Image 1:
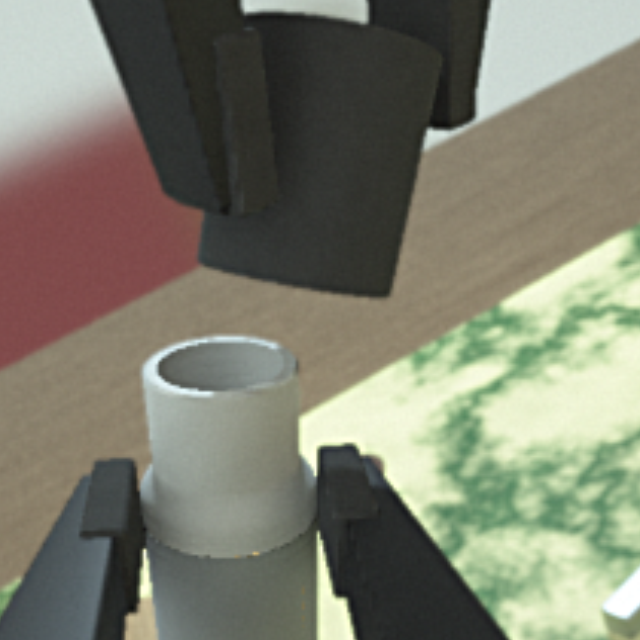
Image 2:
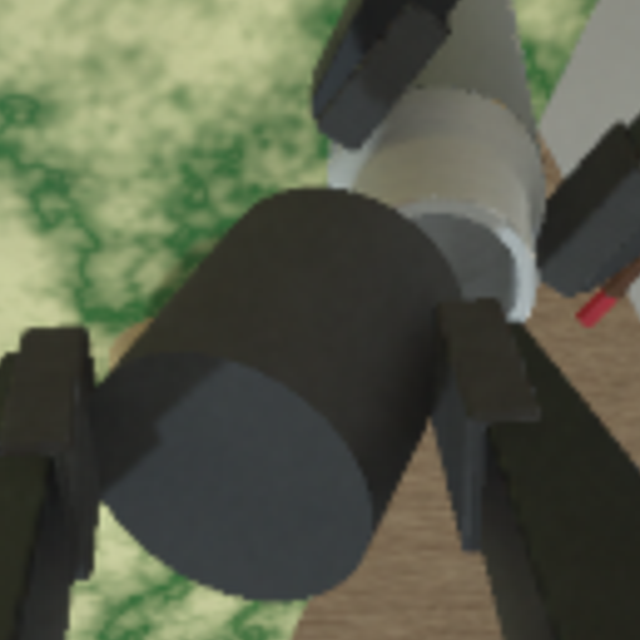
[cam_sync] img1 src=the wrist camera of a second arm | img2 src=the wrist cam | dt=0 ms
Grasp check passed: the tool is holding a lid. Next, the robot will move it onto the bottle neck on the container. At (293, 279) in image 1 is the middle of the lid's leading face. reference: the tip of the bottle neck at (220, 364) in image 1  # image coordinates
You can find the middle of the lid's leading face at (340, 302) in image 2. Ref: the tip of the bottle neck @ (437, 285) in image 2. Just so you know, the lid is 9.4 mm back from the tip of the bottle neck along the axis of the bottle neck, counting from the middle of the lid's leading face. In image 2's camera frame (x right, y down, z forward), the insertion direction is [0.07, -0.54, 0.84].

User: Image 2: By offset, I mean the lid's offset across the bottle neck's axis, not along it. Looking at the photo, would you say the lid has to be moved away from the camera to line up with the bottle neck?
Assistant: Yes
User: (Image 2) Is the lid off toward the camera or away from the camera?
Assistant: toward the camera
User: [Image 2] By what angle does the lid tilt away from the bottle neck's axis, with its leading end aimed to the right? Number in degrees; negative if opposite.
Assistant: 17
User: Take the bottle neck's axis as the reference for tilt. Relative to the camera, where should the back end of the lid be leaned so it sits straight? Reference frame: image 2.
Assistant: Toward the camera
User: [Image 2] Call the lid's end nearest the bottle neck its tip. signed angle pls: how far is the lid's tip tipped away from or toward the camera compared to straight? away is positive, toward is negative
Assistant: -2°
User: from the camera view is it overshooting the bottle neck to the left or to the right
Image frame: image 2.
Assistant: to the left
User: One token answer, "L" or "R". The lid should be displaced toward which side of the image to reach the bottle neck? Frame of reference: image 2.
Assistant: R
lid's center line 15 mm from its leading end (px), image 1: (317, 146)
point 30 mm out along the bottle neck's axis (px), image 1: (202, 97)
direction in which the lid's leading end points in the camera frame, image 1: [-0.17, 0.94, 0.30]
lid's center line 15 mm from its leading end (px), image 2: (276, 399)
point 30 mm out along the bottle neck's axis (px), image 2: (442, 485)
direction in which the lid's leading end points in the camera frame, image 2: [0.36, -0.54, 0.76]
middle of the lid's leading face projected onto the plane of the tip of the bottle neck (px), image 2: (344, 250)
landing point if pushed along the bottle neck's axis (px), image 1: (294, 352)
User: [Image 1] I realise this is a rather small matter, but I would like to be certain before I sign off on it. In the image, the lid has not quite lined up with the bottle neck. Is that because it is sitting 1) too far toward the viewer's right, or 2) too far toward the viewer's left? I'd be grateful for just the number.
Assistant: 1
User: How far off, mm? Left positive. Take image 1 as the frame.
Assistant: -9 mm
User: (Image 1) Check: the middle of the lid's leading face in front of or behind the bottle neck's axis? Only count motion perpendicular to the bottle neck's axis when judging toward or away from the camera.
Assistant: behind
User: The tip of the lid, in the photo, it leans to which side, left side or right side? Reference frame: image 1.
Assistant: left
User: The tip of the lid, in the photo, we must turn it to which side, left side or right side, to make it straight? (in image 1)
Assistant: right
